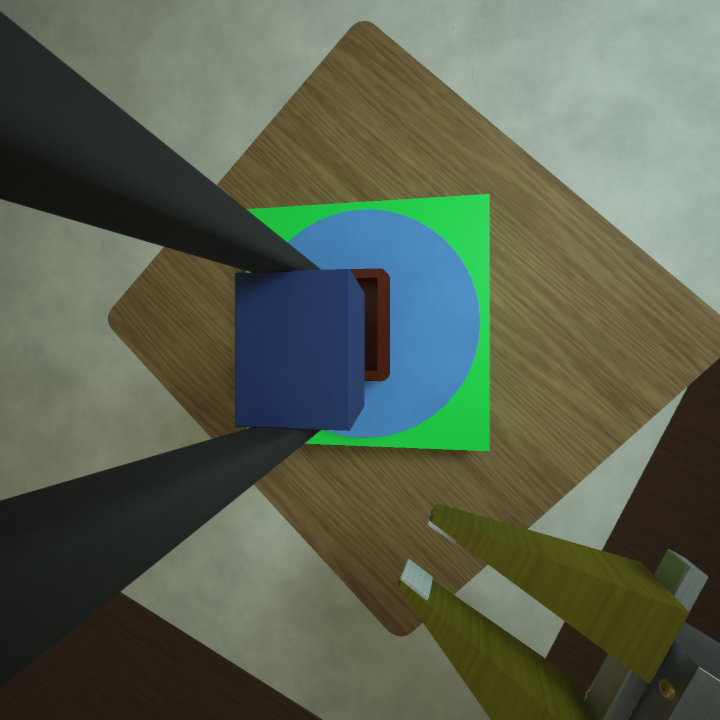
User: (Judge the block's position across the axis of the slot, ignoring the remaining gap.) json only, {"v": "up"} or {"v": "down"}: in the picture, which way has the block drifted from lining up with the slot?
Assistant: {"v": "down"}
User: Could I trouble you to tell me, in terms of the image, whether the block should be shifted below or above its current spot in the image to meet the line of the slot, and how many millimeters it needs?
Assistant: Above, 17 mm
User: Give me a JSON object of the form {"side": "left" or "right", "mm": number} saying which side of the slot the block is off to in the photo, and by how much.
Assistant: {"side": "left", "mm": 4}
